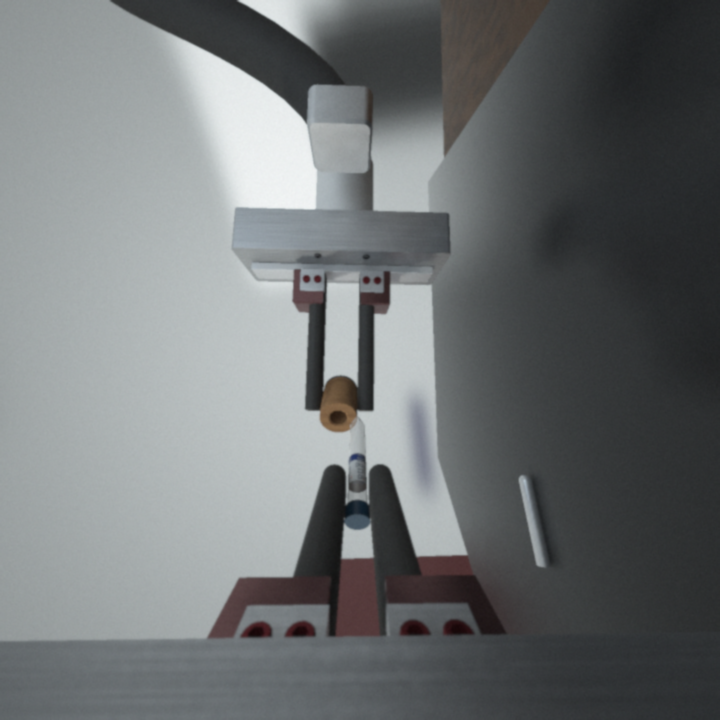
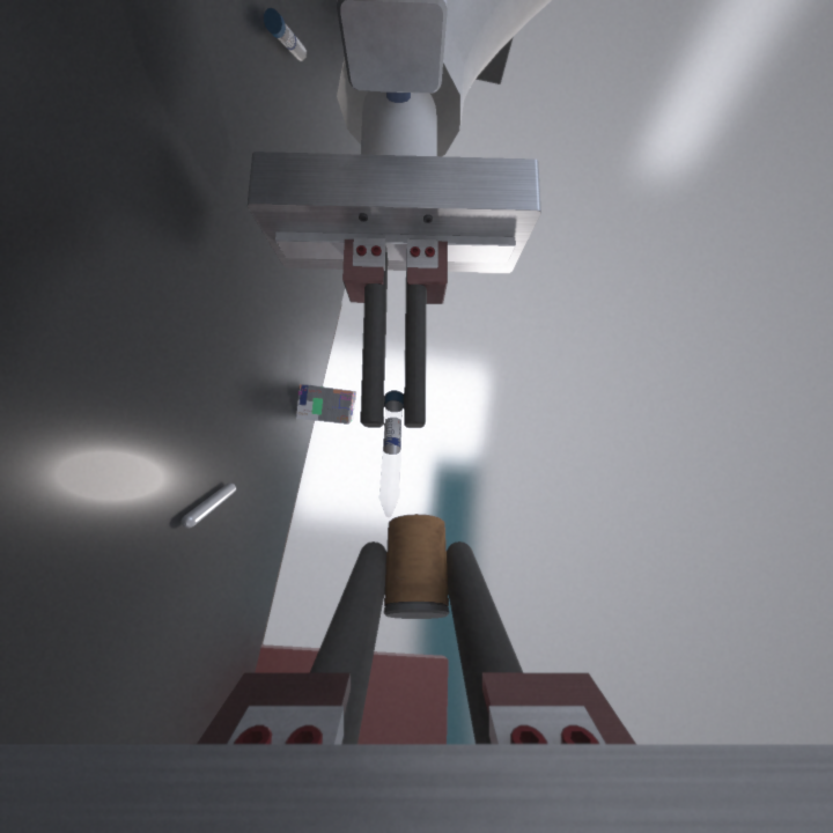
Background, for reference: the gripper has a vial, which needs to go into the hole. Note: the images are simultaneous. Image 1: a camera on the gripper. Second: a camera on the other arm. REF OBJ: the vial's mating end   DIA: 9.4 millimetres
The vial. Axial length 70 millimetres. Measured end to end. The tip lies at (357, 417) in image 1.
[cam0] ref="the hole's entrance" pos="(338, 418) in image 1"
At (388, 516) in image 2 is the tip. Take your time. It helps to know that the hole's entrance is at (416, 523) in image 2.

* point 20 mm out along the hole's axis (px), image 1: (336, 439)
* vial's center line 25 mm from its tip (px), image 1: (357, 446)
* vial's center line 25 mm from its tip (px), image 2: (390, 466)
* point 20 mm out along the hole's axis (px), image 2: (416, 481)
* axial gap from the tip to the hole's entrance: 2.3 mm
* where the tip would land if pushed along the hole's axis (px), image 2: (388, 521)
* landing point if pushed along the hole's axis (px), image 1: (357, 415)
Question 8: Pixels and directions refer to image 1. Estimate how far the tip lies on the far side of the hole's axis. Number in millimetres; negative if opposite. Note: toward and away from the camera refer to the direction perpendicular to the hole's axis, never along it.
-2.8
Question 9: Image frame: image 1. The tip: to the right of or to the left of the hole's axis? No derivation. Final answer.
right
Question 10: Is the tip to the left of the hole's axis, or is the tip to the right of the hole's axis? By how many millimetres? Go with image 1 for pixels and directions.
right, 12.4 mm
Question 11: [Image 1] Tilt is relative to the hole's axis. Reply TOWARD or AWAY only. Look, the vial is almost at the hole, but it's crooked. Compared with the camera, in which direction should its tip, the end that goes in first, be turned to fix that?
AWAY
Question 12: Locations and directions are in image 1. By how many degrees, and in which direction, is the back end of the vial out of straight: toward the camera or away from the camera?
2°, away from the camera
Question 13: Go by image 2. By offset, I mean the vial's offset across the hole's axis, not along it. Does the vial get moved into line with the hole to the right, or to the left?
right
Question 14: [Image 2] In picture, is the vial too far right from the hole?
No
